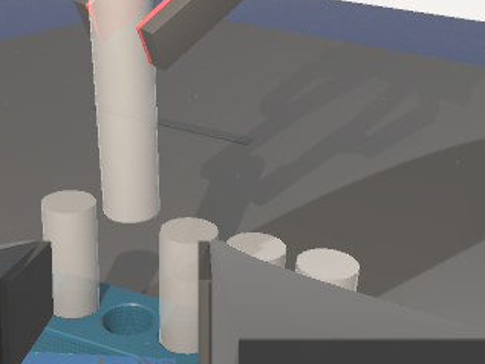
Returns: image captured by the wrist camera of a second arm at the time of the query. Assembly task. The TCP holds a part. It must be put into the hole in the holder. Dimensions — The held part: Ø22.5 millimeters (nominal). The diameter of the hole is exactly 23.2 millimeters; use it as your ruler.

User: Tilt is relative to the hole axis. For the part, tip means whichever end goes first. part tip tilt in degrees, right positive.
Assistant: 2
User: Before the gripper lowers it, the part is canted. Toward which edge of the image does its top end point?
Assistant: Left
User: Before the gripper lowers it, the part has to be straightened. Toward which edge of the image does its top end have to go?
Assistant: Right
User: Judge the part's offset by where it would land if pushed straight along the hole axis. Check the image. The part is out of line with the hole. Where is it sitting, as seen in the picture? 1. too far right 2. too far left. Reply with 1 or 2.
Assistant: 1
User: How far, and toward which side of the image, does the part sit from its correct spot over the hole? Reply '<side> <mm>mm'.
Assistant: right 2.0mm
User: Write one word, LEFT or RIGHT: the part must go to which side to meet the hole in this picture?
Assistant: LEFT
